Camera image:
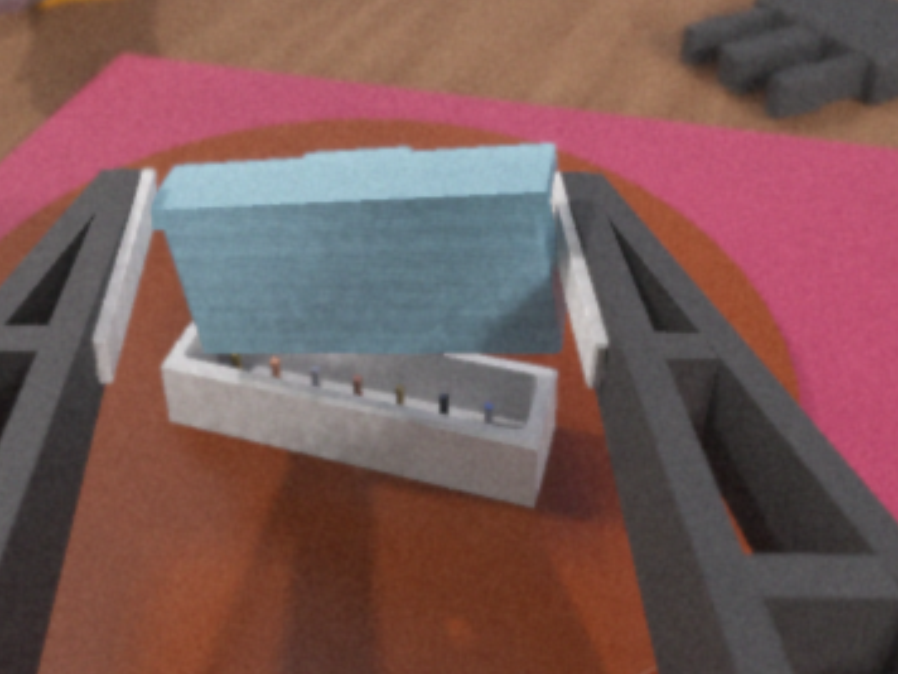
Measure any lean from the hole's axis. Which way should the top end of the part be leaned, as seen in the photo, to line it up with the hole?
Right
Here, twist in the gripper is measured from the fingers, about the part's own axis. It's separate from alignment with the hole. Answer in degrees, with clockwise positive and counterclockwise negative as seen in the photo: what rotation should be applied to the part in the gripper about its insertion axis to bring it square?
-14.0°
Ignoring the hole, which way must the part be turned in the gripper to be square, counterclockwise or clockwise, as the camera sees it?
It must be turned counterclockwise in the gripper.
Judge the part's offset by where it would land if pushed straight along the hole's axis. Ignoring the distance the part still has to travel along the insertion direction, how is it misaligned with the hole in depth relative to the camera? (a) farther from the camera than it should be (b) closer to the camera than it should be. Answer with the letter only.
b
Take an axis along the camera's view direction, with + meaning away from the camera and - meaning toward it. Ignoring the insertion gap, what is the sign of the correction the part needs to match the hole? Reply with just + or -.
+
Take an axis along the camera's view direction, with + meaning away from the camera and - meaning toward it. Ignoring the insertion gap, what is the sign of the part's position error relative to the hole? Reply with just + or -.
-
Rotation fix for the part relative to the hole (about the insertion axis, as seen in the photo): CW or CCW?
CW
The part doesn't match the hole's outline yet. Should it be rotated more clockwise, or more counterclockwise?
It should be rotated more clockwise.
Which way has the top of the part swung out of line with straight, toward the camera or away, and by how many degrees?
Away from the camera, 3.3°
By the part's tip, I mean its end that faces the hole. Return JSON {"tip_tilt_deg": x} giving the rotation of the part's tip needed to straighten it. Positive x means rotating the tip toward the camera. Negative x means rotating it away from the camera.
{"tip_tilt_deg": -3.3}
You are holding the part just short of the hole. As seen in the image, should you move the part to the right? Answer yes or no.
No
